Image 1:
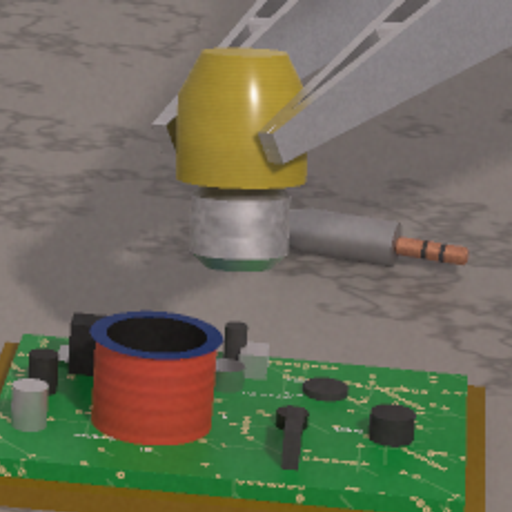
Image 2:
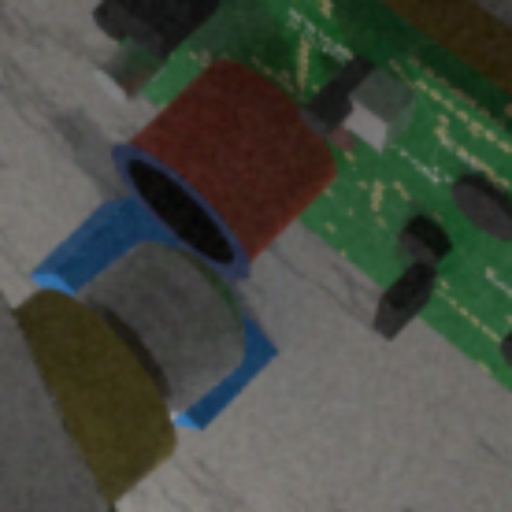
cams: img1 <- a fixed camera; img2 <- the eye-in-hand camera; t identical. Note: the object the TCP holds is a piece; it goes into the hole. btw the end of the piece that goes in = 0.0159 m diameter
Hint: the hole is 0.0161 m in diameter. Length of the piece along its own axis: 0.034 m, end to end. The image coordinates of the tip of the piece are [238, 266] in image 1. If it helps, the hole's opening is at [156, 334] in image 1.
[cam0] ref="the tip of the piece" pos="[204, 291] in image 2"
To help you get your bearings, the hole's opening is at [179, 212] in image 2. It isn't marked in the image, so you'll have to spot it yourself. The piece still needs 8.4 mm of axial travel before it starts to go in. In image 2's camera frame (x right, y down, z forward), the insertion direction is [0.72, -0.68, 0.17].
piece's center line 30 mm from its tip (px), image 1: [243, 79]
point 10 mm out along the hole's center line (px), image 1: [160, 275]
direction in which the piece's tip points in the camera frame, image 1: [-0.03, 0.96, 0.26]
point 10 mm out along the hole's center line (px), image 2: [118, 272]
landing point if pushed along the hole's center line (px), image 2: [260, 235]
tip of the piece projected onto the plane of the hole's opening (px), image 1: [234, 315]
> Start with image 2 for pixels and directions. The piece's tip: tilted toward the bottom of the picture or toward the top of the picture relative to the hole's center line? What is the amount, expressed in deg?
down, 6°
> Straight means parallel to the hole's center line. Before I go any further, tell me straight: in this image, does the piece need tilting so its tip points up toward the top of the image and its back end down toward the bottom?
Yes
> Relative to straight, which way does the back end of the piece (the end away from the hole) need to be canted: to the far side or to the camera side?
Far side
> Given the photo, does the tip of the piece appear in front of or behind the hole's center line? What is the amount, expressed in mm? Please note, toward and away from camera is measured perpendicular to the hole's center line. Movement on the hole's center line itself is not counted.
in front, 15 mm
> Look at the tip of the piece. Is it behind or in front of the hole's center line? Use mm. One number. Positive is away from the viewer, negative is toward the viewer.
-15
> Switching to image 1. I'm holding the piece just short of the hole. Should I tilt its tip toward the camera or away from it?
Away from the camera.
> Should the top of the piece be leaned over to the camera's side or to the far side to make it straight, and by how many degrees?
To the camera's side, 10 degrees.
